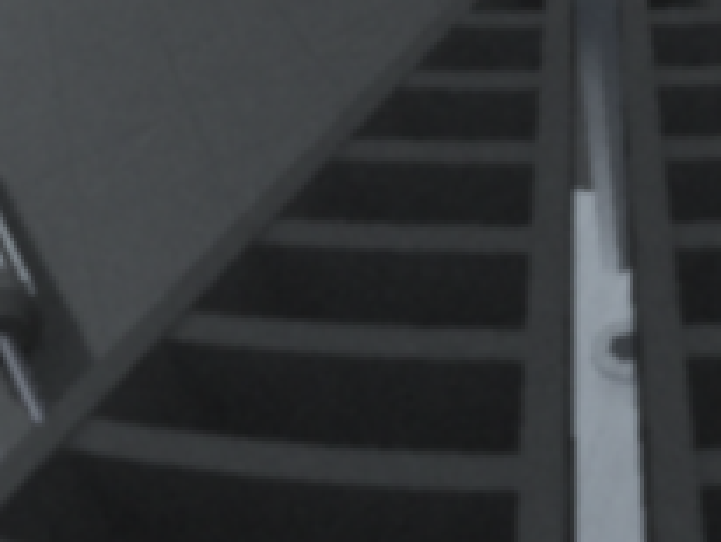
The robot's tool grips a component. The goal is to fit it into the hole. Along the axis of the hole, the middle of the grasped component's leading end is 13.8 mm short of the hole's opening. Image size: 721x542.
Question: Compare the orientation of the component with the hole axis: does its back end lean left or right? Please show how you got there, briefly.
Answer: Tip at x=618, y=262
20 mm back along its center line: x=604, y=93
If it were straight, that would be at x=617, y=94
The difference has a component of 13.1 px left
At about 12.53 px/mm, that's 13.1 / 12.53 = 1.0 mm
Its back end leans asin(1.0 / 20) = 3° that way, so its tip points right
Answer: Left
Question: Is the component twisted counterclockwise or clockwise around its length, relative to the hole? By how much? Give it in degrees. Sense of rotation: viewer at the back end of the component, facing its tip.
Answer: Unclear from this view: somewhere between 6° clockwise and 25° counterclockwise. A closer look or another angle would help.
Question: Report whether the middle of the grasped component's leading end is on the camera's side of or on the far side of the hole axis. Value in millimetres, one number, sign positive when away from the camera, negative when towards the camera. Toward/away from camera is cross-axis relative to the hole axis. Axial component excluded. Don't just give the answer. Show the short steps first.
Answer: Tip at x=618, y=262, hole at x=628, y=347
Gap along the axis ≈ 13.8 mm
Pushed straight in, it lands at x=619, y=353
Its miss has a component of 5.8 px towards the camera
Scale that way ≈ 7.62 px/mm
Offset = 5.8 / 7.62 = 0.8 mm
Answer: -0.8
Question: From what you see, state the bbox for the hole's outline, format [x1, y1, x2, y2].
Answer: [608, 332, 648, 362]
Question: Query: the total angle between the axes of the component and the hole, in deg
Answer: 3°
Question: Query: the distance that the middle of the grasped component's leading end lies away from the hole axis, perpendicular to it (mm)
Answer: 1.1 mm
